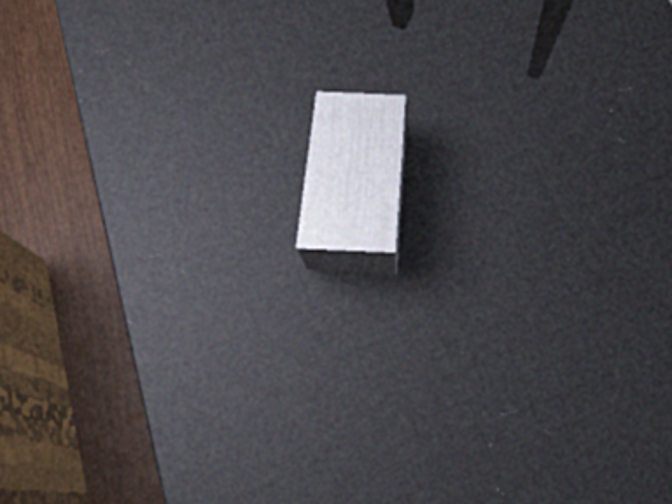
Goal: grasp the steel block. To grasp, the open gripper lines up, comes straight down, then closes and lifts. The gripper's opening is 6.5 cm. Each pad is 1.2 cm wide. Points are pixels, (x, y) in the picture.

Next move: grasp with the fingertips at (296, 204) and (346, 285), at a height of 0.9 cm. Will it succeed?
No
